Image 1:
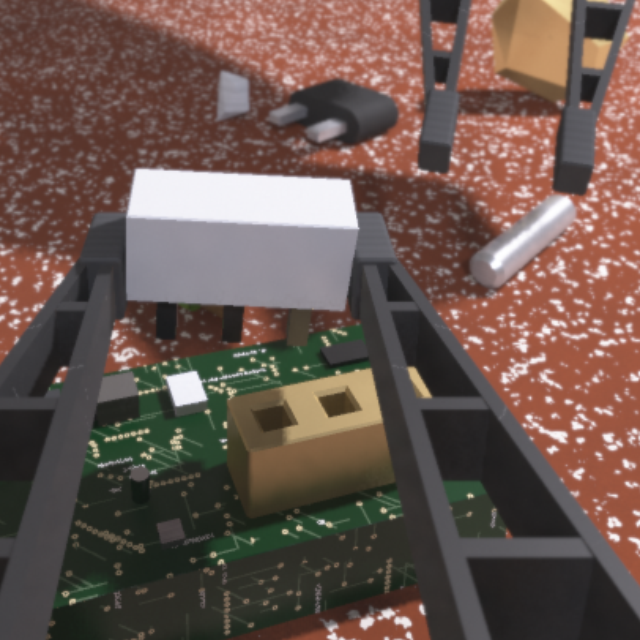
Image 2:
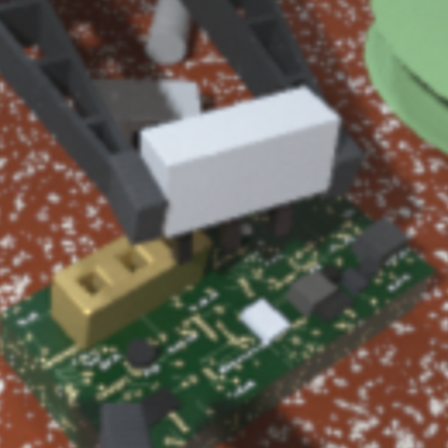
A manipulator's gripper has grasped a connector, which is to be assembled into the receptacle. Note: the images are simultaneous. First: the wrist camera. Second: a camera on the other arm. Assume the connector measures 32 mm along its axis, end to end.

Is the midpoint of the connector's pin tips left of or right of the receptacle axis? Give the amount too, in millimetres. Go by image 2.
20 mm right
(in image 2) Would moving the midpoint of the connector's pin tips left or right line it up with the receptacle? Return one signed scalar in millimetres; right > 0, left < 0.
-20
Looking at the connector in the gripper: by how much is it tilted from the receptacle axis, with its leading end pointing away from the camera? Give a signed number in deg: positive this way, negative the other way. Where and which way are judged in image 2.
-6
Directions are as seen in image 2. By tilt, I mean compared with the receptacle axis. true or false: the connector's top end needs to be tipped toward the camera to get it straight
true
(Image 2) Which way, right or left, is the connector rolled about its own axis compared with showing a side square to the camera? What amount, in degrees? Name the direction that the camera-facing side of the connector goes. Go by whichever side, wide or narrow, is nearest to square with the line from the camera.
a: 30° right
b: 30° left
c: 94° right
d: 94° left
a
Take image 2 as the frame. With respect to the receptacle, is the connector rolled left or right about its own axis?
Left
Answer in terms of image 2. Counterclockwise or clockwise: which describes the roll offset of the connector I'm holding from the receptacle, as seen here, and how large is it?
Clockwise, 17°.
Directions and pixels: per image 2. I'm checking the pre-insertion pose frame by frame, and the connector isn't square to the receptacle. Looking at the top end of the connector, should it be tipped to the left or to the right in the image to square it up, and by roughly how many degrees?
To the right, about 9°
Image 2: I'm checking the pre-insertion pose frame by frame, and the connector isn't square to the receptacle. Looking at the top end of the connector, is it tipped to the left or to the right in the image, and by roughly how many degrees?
To the left, about 9°
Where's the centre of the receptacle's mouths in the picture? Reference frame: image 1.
(337, 401)
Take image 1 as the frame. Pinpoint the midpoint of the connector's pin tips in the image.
(231, 335)
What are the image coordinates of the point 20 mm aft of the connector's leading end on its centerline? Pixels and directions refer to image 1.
(238, 252)
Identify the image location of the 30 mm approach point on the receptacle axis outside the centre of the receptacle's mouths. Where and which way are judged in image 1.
(344, 254)
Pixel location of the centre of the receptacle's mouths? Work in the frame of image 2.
(134, 257)
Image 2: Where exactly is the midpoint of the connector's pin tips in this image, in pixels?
(230, 244)
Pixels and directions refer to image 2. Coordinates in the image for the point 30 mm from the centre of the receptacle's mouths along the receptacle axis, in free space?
(150, 164)
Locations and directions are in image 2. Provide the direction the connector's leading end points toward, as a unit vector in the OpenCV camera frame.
[0.09, 0.73, 0.68]
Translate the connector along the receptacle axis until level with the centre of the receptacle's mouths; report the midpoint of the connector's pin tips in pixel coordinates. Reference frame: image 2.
(223, 266)
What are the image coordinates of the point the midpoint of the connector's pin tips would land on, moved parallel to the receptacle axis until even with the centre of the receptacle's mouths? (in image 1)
(231, 369)
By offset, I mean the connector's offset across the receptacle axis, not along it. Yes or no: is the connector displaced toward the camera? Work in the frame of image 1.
No
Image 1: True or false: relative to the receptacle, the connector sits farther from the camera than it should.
True
